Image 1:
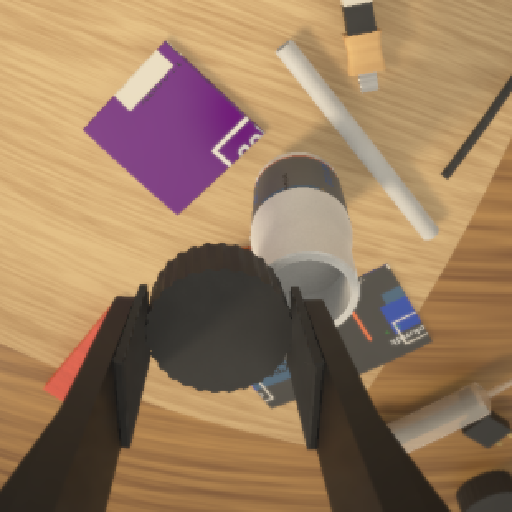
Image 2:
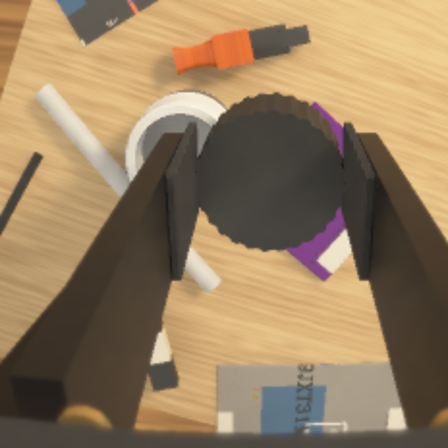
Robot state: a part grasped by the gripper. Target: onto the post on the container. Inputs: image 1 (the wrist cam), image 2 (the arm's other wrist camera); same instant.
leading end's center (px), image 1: [217, 302]
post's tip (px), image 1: [307, 296]
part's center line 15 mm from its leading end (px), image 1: [219, 327]
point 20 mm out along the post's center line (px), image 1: [311, 340]
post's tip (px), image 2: [179, 158]
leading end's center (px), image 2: [272, 158]
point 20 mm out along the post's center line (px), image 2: [175, 169]
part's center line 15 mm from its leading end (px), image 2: [270, 178]
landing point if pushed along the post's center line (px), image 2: [270, 156]
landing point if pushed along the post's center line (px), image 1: [218, 294]
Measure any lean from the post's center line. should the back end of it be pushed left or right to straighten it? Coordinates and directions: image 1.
left
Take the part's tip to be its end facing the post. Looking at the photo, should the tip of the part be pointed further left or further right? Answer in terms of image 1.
It should be pointed further right.
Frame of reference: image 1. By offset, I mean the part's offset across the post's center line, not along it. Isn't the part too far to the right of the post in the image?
No
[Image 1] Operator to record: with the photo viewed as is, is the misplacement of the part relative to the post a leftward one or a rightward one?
Leftward
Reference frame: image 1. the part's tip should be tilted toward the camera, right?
yes
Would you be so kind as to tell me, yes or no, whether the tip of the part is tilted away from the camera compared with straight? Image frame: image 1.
Yes
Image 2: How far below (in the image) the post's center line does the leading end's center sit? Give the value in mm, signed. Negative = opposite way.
-0.3
